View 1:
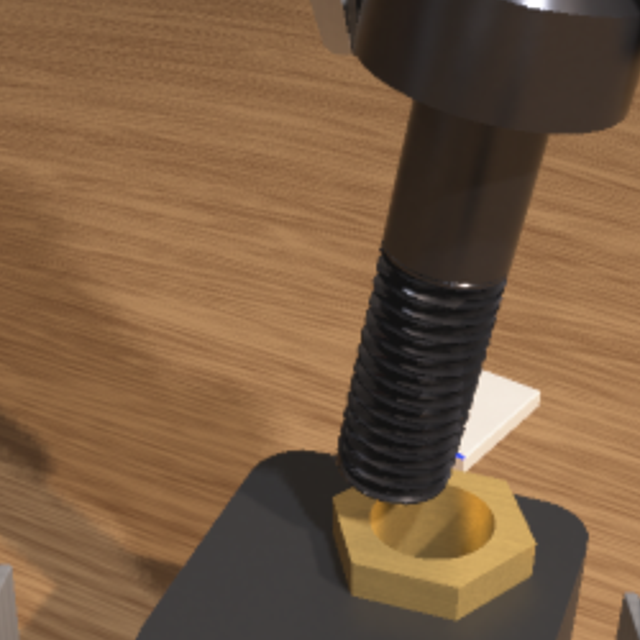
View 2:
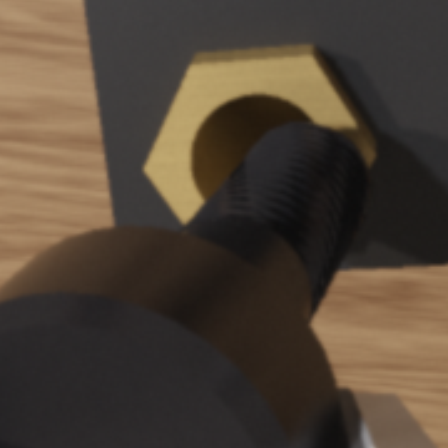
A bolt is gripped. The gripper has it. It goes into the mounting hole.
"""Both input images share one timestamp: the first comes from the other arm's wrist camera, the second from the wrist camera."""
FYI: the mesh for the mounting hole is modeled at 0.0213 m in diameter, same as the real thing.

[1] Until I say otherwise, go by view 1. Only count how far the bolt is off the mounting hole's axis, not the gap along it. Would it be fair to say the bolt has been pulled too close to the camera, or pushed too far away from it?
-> pushed

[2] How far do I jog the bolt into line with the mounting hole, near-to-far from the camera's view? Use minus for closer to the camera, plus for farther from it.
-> -3.5 mm

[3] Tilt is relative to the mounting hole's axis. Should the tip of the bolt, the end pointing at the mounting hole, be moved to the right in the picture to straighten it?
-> Yes

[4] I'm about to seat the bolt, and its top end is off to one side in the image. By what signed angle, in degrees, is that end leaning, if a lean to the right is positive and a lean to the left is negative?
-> 9°

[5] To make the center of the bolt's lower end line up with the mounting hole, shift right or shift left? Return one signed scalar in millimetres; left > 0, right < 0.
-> -7.3

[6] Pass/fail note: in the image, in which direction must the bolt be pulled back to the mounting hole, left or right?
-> Right

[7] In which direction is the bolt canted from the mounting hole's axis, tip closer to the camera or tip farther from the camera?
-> farther

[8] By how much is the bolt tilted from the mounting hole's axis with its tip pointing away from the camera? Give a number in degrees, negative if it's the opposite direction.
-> 5

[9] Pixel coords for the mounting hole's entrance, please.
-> [432, 519]

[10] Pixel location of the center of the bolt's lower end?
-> [392, 468]

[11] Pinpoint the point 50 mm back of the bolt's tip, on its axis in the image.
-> [457, 211]

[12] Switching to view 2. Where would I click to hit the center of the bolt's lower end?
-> [308, 185]

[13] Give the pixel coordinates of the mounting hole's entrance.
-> [258, 162]

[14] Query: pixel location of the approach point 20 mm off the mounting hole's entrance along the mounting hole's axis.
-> [248, 208]

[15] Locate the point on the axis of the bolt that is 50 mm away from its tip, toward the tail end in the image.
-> [216, 317]

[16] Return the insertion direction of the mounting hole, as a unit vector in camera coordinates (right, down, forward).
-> [0.13, -0.52, 0.85]

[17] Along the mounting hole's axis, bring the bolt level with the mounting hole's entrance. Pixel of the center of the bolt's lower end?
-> [310, 168]

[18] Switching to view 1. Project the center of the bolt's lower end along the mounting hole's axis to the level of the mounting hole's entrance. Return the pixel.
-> [390, 504]

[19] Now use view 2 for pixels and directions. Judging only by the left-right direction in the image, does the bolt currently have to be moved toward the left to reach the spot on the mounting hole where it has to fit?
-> Yes

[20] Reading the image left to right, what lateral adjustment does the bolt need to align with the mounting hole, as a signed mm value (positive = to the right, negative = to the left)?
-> -8.1 mm
